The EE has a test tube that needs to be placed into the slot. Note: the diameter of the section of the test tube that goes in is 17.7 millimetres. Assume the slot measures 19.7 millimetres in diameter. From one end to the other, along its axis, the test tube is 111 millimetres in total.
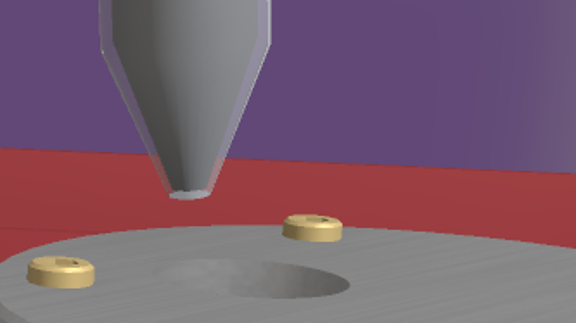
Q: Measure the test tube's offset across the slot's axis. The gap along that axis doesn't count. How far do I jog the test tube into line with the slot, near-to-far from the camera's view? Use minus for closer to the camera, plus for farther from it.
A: -16.5 mm
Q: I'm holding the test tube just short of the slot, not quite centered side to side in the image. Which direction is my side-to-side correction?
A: Rightward.
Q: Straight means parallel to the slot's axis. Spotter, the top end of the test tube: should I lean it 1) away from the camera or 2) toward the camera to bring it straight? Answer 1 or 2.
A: 1
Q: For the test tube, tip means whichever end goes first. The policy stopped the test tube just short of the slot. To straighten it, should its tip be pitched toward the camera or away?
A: Its tip should be pitched toward the camera.
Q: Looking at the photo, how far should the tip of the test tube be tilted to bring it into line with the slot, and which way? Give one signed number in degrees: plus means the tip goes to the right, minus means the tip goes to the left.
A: -6°
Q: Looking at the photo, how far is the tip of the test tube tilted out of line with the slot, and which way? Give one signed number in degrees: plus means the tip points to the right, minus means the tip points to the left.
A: 6°
